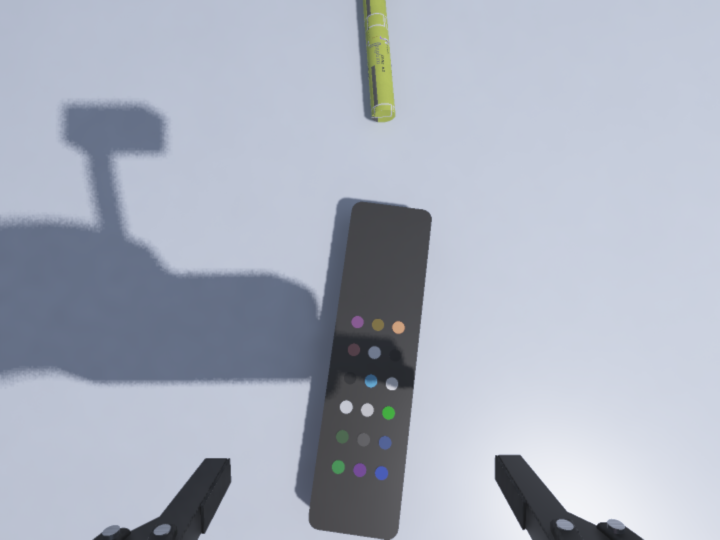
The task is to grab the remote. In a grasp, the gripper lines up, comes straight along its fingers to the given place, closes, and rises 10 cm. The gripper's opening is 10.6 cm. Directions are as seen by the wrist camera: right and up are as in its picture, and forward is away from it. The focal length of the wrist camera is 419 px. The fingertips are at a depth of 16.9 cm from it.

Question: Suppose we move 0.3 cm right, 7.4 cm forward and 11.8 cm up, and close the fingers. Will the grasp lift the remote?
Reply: No.
